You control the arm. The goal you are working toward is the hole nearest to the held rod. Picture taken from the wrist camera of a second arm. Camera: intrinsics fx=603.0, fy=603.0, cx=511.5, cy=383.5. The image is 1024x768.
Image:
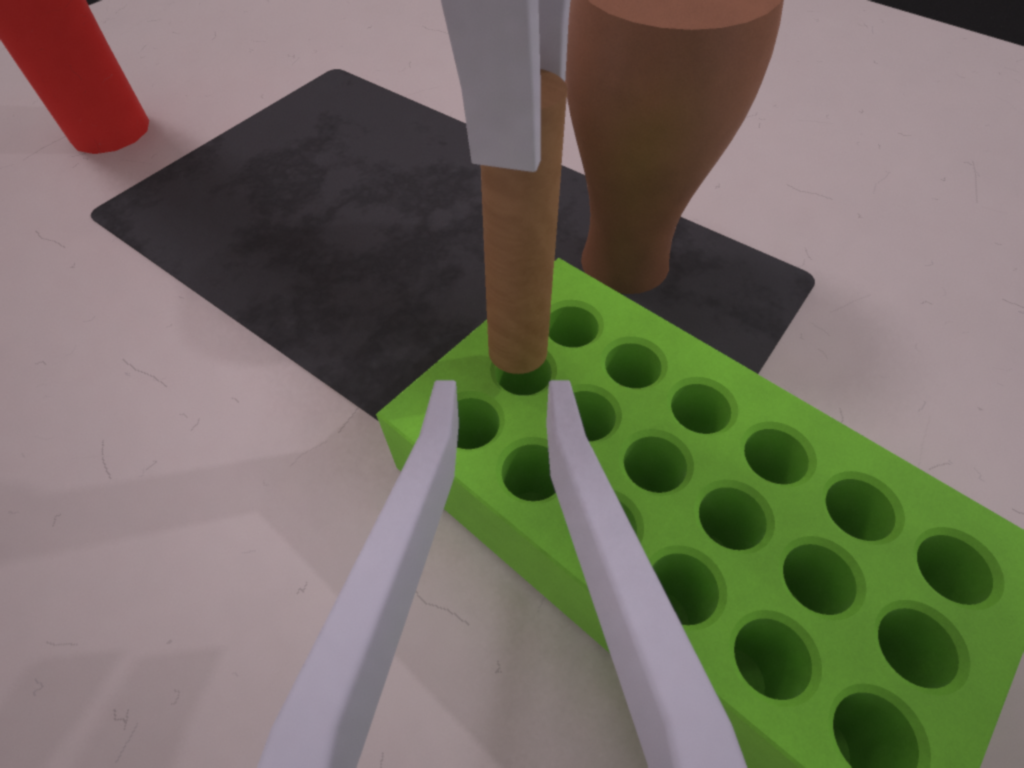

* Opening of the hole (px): (523, 369)
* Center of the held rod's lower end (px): (517, 350)
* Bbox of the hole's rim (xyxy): [495, 346, 552, 392]
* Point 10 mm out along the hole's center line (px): (523, 353)
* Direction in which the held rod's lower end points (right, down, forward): [0.00, 0.61, 0.79]
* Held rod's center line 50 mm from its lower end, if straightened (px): (516, 251)
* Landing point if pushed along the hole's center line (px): (518, 370)
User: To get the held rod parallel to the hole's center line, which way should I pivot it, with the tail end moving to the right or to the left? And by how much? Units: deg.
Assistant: Left, 1°
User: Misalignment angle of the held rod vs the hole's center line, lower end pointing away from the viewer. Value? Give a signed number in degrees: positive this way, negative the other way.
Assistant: -3
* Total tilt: 3°
